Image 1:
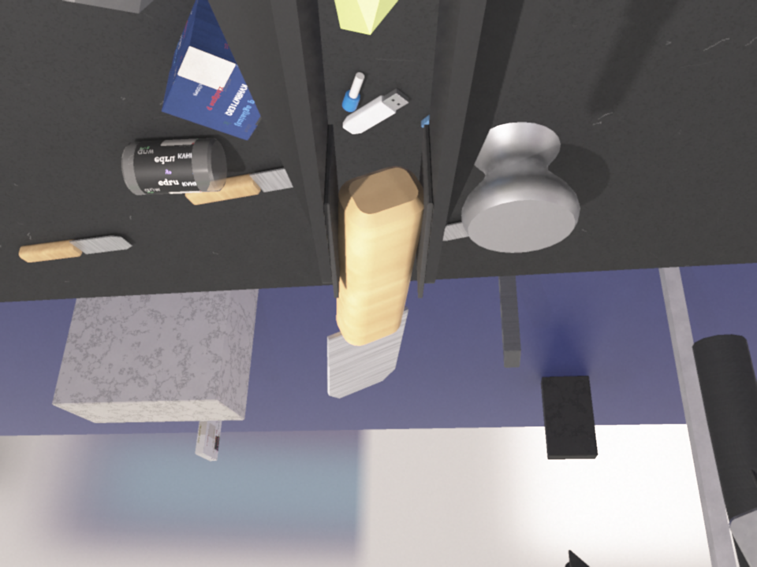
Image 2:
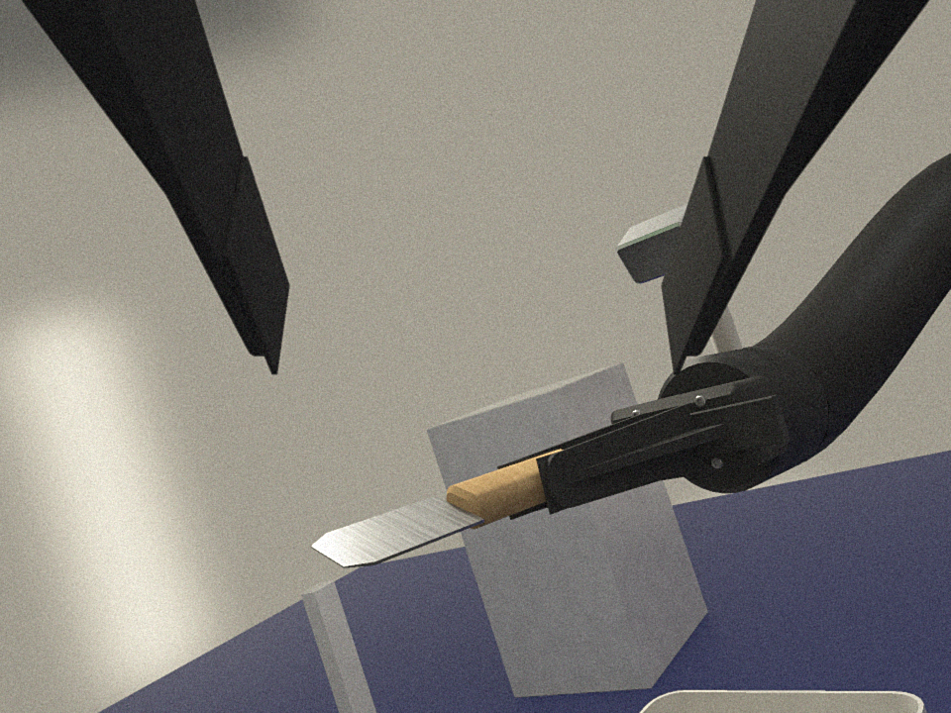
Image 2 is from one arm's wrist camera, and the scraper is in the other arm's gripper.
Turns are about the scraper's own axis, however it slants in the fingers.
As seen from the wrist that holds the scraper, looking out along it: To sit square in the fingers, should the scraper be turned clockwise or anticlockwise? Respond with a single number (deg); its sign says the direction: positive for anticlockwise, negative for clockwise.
-25
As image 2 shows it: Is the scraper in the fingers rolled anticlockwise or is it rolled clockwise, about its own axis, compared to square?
Clockwise
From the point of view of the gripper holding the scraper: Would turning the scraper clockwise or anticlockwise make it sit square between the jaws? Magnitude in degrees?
25° clockwise
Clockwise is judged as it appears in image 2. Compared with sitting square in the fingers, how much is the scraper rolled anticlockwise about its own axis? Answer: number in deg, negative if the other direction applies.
-25
